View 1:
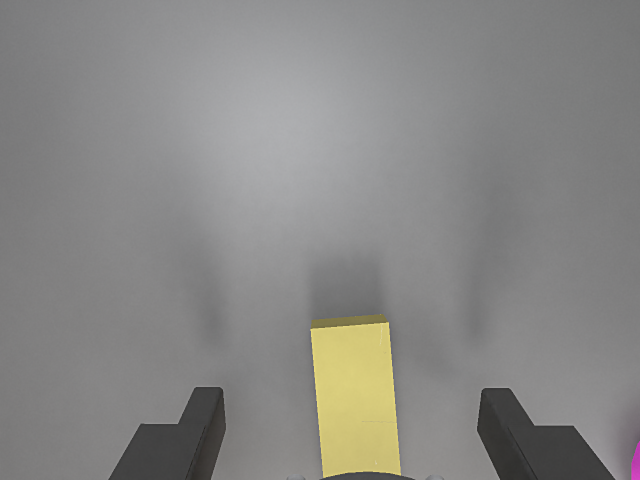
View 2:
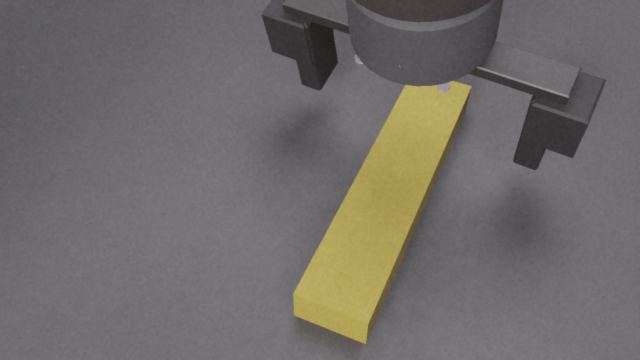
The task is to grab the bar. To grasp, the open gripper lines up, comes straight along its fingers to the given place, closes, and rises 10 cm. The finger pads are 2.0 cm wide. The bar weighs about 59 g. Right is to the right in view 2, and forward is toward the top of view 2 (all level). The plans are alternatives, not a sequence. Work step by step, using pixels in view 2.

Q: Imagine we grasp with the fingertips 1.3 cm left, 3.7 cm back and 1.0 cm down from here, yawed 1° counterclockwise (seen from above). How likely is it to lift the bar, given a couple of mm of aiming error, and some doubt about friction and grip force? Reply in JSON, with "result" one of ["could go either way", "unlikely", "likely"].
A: Open fingertips: [301, 149] and [501, 226]
Their height above the table: 1.0 cm
Way in: clear.
The fingers overlap it by 0.9 cm from their tips.
Width at the pads: 3.0 cm
Once gripped, the pads press on it head-on.
Weight: about 59 g
Center of mass: [393, 187]
The pads can hold that.
Answer: {"result": "likely"}

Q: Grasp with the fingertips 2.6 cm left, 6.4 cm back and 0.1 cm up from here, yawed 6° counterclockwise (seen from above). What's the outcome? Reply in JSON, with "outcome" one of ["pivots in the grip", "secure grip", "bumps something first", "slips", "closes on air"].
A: Open fingertips: [264, 183] and [489, 257]
Their height above the table: 2.1 cm
Way in: clear.
Between the pads: nothing. They close 0.2 cm short of it.
Answer: {"outcome": "closes on air"}

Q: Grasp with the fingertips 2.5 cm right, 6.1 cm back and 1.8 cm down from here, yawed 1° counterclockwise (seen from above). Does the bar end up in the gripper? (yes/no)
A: Open fingertips: [385, 200] and [602, 285]
Their height above the table: 0.2 cm
Way in: a finger hits the bar at [356, 192].
Answer: no

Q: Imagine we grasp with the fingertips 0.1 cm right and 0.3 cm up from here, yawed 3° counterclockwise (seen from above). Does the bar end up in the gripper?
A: Open fingertips: [329, 75] and [525, 136]
Their height above the table: 2.3 cm
Way in: clear.
Between the pads: nothing. They close 0.5 cm short of it.
Answer: No

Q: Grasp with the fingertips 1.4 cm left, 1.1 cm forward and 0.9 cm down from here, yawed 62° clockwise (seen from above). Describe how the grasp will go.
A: Open fingertips: [391, 181] and [381, 46]
Their height above the table: 1.1 cm
Way in: a finger hits the bar at [370, 190].
Answer: A finger hits the bar on the way in.
